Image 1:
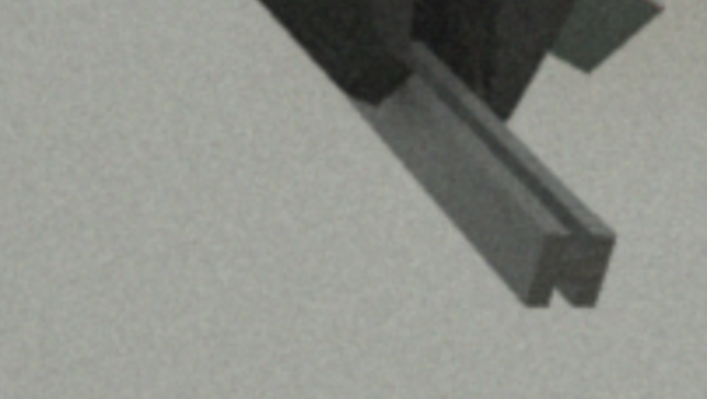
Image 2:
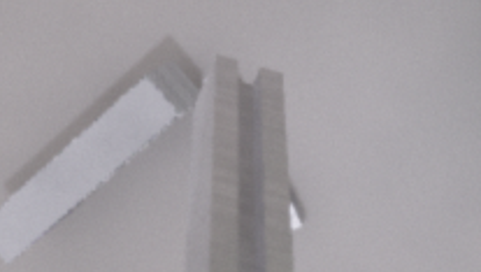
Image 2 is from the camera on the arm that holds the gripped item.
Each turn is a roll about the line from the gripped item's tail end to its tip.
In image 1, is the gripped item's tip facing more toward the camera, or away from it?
Toward
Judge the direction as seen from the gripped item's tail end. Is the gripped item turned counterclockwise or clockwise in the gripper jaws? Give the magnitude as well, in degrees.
19 deg clockwise
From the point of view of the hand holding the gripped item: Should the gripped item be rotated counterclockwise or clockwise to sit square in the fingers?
Counterclockwise
